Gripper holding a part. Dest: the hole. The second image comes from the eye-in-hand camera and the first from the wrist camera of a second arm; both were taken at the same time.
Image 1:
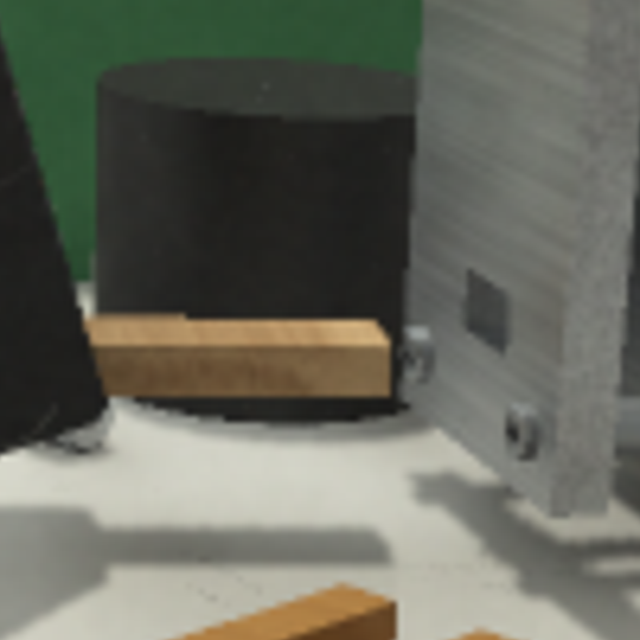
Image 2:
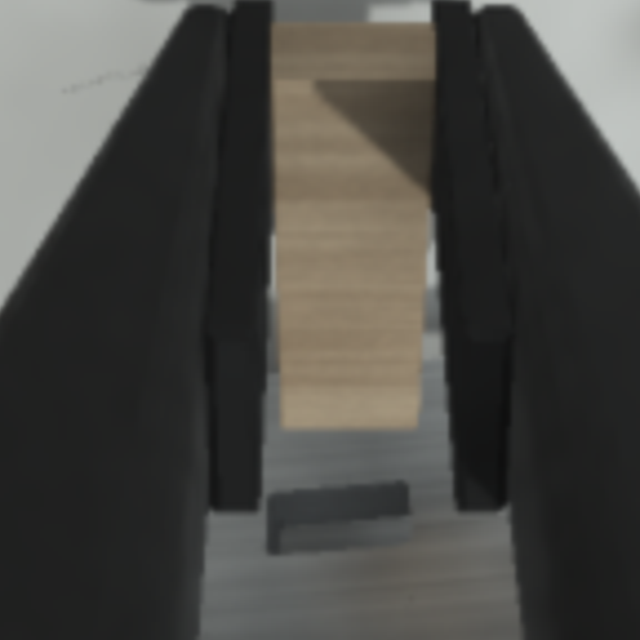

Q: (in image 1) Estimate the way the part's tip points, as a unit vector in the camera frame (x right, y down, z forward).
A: [0.98, -0.01, 0.18]
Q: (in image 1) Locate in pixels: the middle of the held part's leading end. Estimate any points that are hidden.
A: [381, 358]
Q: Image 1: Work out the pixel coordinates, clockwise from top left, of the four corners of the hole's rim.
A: [467, 267], [510, 294], [506, 357], [463, 328]
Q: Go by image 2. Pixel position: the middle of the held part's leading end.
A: [349, 401]
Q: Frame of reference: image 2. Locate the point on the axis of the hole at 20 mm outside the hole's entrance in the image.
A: [283, 360]
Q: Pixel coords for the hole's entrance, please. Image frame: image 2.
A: [337, 518]
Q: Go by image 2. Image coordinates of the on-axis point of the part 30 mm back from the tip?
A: [352, 111]
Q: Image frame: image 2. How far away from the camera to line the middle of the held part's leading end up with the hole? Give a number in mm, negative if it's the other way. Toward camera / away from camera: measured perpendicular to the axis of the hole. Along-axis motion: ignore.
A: -3.5
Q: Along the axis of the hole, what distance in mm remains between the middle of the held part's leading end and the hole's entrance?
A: 8.3 mm
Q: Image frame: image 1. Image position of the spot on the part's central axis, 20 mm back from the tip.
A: [140, 356]
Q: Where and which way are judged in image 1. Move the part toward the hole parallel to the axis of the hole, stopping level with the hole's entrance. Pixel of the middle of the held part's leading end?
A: [473, 355]
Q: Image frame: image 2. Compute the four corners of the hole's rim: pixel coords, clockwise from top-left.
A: [266, 492], [409, 479], [410, 544], [265, 556]
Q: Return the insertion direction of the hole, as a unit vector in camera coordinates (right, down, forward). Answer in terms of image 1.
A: [0.94, -0.07, 0.34]
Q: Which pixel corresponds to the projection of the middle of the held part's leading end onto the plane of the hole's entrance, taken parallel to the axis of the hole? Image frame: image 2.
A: [368, 464]
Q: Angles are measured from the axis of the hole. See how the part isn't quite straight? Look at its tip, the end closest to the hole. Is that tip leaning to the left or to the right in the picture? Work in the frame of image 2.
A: Left
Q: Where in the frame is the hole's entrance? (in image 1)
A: [486, 312]
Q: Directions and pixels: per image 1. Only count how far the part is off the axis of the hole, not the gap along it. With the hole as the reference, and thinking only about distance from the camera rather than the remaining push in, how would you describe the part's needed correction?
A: Closer to the camera
